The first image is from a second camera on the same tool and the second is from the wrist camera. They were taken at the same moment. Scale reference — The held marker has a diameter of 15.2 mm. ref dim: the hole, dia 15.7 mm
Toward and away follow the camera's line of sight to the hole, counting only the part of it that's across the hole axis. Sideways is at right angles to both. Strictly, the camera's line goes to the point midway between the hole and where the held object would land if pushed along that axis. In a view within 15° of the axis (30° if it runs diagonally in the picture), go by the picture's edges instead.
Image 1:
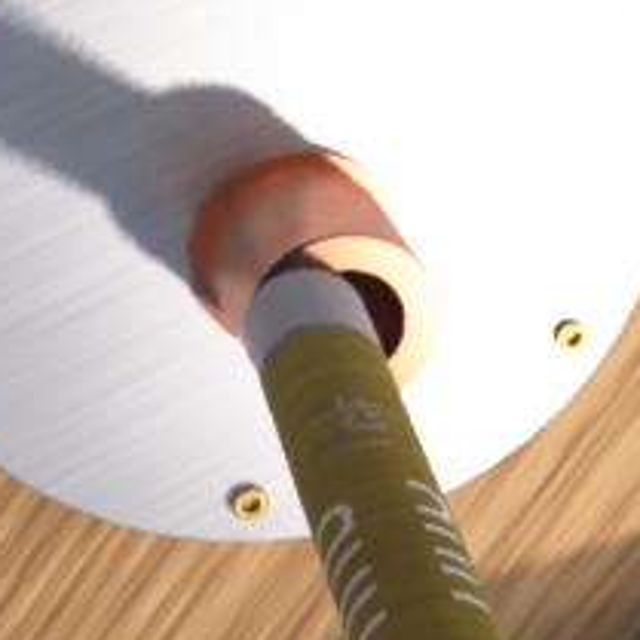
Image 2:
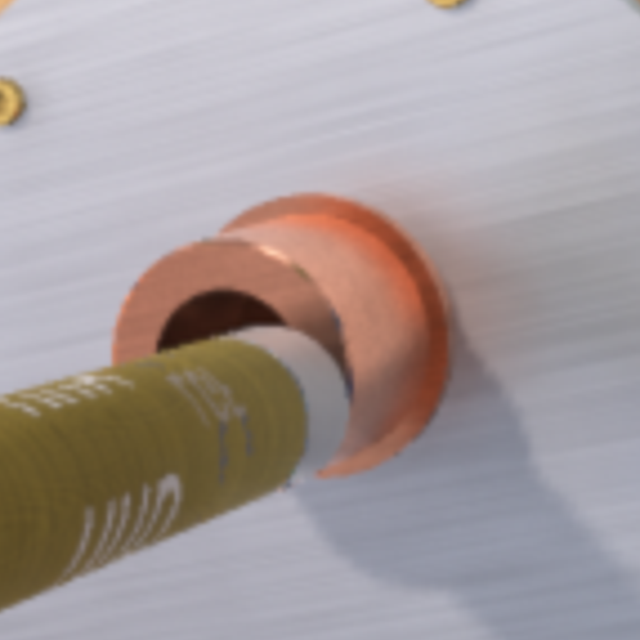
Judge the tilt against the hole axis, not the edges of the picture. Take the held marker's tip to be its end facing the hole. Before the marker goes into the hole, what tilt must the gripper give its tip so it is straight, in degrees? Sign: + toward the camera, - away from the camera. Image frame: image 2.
+5.7°

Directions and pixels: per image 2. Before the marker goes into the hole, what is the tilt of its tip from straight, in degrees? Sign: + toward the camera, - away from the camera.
-5.7°

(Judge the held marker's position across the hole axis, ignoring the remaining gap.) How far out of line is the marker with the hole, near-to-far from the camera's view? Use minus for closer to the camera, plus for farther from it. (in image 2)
-3.6 mm

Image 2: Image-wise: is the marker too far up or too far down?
Too far down
